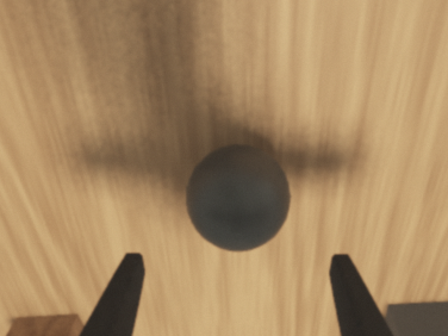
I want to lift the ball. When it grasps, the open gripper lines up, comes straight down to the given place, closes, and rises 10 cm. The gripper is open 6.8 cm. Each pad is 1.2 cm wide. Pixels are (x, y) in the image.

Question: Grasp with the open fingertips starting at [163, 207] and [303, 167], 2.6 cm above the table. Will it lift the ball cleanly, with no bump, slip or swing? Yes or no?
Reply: Yes
